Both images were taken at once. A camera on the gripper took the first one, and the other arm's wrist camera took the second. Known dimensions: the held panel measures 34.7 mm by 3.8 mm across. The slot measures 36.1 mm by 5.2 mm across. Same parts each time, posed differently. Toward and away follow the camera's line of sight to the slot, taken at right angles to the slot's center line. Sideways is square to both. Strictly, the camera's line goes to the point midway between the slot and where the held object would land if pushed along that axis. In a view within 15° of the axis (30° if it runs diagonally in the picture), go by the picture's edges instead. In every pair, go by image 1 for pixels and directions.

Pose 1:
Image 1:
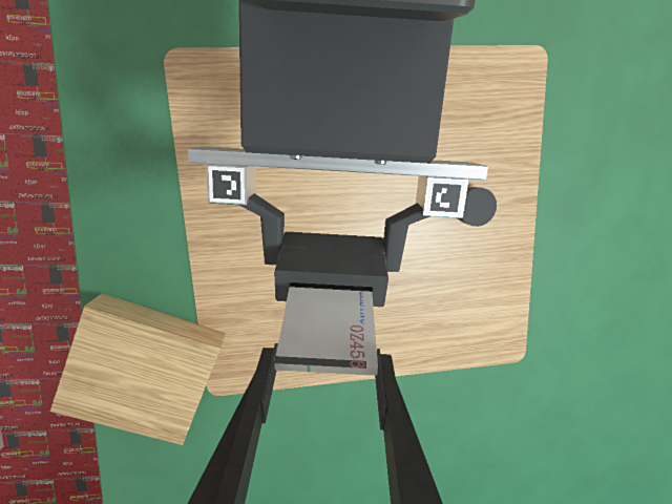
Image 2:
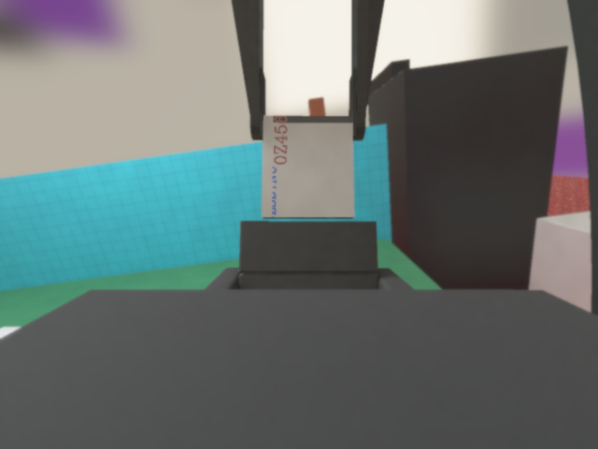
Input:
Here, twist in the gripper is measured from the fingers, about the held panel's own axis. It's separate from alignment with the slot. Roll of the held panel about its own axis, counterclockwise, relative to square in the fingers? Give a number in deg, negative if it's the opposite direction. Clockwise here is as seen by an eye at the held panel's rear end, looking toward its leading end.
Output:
0
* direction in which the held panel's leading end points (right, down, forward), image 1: [0.03, -0.56, 0.83]

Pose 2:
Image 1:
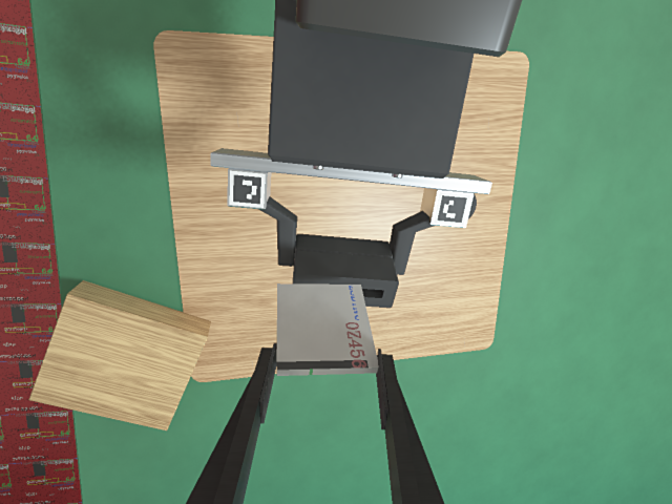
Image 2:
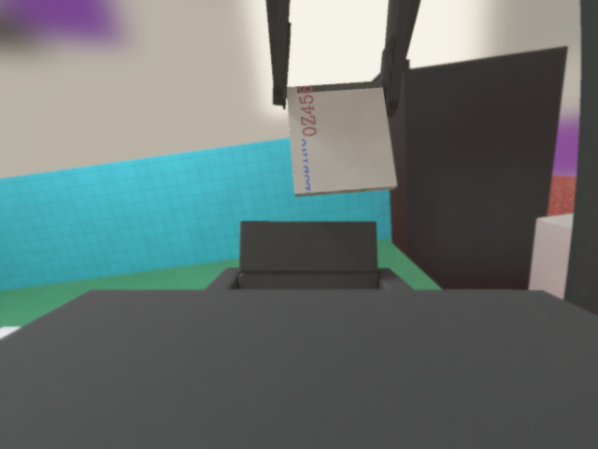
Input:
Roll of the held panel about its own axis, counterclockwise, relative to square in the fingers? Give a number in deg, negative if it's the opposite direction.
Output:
-4
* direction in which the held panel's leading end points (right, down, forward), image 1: [-0.11, -0.64, 0.76]

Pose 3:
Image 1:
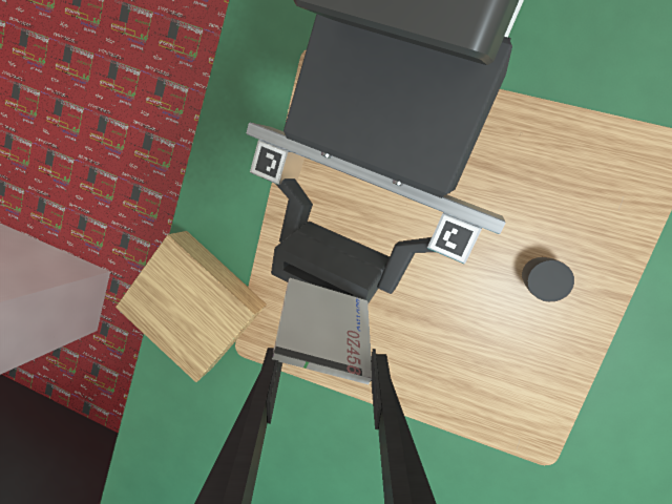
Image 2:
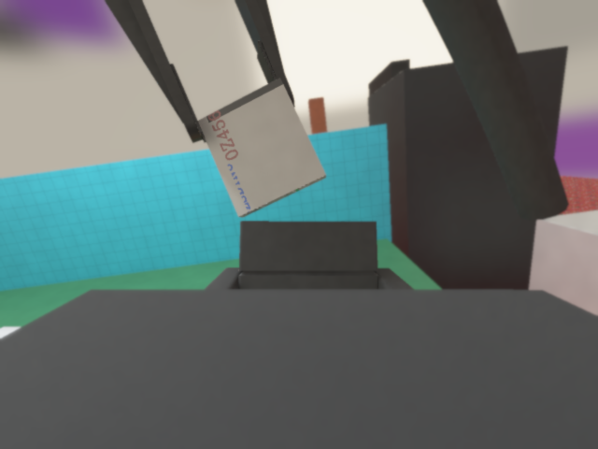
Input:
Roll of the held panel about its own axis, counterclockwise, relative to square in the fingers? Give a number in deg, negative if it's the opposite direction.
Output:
-17
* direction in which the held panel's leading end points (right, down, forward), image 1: [0.03, -0.56, 0.83]
